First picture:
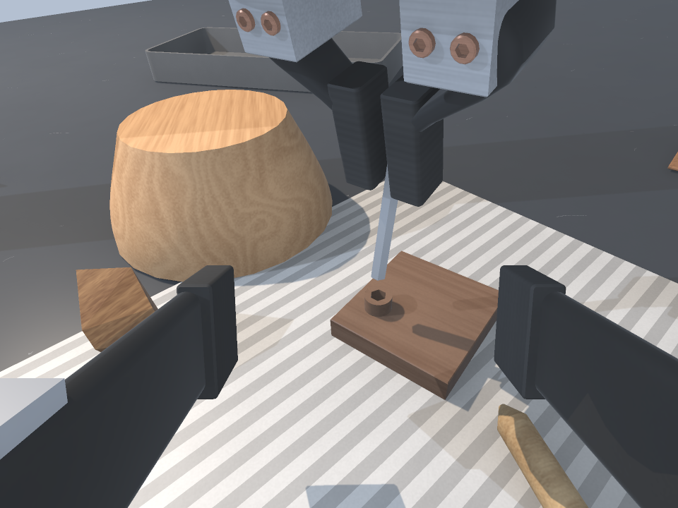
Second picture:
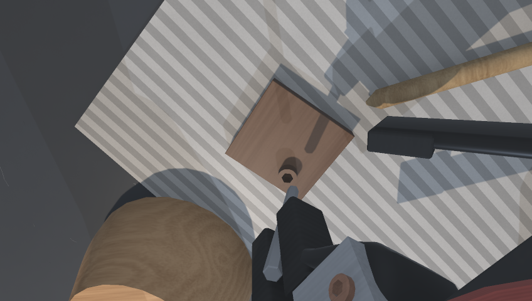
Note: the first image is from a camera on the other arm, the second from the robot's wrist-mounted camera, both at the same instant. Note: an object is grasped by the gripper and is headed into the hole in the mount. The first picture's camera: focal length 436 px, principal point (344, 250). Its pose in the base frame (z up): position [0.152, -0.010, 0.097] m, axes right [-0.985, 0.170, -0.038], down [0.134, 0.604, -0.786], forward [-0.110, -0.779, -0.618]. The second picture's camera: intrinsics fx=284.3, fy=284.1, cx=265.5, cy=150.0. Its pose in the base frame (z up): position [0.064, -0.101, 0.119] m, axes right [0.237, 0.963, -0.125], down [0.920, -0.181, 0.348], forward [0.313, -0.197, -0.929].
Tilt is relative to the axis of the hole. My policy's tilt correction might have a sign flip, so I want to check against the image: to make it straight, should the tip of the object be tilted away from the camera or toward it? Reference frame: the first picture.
The tip should be tilted away from the camera.
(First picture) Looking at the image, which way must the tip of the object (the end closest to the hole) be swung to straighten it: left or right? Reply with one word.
right
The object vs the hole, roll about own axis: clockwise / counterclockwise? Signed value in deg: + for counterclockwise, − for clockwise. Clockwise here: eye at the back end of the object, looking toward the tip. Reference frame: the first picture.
0.0
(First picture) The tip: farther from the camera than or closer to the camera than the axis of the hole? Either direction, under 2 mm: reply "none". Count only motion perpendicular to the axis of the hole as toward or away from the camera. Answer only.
closer
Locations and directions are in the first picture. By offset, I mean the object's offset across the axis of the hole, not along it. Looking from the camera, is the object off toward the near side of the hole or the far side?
Near side
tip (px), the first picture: (377, 276)
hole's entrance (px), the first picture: (378, 295)
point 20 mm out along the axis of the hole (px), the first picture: (378, 251)
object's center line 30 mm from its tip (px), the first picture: (390, 198)
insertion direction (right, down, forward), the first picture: [0.04, 0.79, 0.62]
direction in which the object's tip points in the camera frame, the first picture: [-0.08, 0.81, 0.57]
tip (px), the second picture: (293, 190)
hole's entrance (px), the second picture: (287, 178)
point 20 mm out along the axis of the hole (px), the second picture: (284, 197)
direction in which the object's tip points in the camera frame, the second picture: [0.18, -0.24, 0.95]
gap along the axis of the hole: 12.1 mm
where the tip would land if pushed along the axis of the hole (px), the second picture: (294, 178)
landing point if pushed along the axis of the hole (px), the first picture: (377, 301)
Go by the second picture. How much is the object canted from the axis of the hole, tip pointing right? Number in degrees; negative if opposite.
3.8
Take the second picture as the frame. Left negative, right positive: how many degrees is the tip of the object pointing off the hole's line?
3.8°
